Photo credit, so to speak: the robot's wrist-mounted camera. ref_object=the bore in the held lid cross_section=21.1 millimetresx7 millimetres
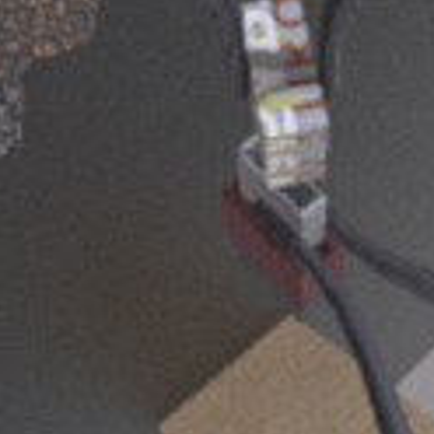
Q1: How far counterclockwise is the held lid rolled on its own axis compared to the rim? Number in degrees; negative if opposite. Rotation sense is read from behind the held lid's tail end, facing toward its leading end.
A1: -31

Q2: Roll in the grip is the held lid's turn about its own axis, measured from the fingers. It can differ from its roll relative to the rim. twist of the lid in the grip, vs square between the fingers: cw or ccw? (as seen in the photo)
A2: ccw

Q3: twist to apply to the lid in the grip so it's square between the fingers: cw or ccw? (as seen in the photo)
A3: cw

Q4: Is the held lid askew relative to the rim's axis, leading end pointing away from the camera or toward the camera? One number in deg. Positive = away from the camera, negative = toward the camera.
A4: 3

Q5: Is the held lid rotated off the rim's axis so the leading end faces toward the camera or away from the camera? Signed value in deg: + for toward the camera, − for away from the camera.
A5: -3

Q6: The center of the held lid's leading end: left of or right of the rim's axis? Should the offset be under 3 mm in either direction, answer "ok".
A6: ok

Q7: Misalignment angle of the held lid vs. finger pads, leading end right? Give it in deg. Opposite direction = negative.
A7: 0
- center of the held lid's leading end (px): (282,122)
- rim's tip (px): (281,174)
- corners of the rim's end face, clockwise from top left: (237,149), (259,131), (326,199), (303,218)
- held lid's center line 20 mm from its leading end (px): (282,72)
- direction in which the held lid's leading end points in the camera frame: [0.01, 0.32, 0.95]
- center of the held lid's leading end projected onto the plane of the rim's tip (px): (283,174)
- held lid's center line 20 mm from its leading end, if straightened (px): (282,67)
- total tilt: 3°
